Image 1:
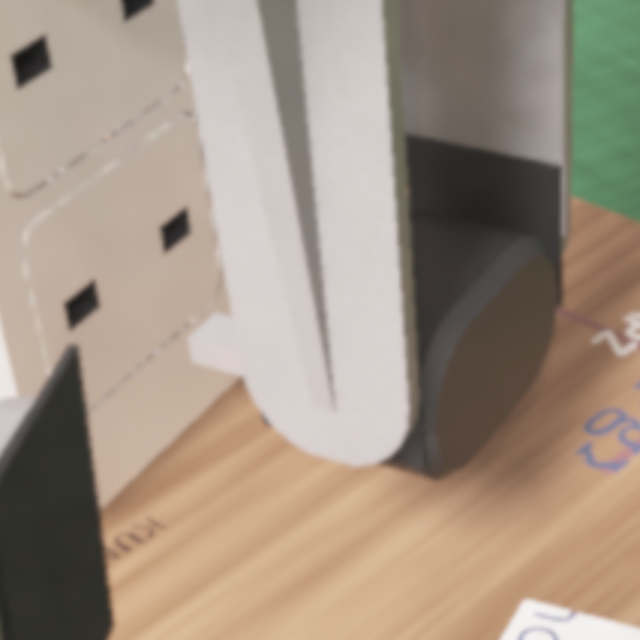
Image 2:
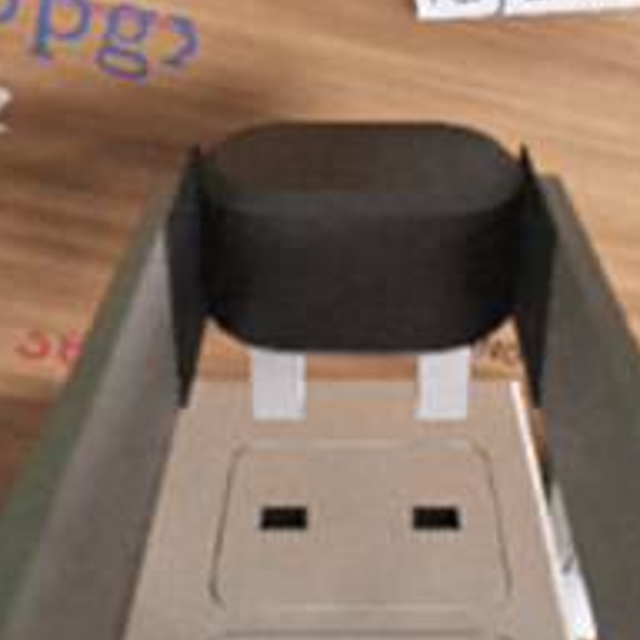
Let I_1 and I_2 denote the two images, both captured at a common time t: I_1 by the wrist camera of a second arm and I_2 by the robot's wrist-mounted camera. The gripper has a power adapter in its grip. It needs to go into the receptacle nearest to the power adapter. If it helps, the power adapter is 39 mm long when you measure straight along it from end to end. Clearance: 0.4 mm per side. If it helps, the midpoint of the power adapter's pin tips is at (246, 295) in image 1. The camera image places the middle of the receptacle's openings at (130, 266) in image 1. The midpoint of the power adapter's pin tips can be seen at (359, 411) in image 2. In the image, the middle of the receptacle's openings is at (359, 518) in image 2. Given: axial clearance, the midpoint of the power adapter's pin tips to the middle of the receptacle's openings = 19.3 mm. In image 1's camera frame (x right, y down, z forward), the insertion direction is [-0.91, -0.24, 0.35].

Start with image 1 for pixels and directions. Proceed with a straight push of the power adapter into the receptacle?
Yes. It's lined up and straight, so guide it straight in.
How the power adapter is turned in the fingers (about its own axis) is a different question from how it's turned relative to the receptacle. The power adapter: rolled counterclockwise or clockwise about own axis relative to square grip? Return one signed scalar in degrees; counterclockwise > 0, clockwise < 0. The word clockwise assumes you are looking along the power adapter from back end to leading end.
0
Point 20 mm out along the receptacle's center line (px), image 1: (251, 296)
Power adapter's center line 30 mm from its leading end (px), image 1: (441, 345)
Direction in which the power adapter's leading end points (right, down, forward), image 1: [-0.91, -0.24, 0.35]
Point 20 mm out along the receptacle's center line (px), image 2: (359, 407)
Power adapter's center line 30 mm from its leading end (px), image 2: (359, 216)
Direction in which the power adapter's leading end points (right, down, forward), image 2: [0.00, 0.89, 0.45]
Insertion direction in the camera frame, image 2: [0.00, 0.89, 0.45]
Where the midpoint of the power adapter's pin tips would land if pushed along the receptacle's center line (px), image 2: (359, 518)
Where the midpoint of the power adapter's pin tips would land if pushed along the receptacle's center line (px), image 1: (130, 266)
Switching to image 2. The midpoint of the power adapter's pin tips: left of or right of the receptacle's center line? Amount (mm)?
0 mm
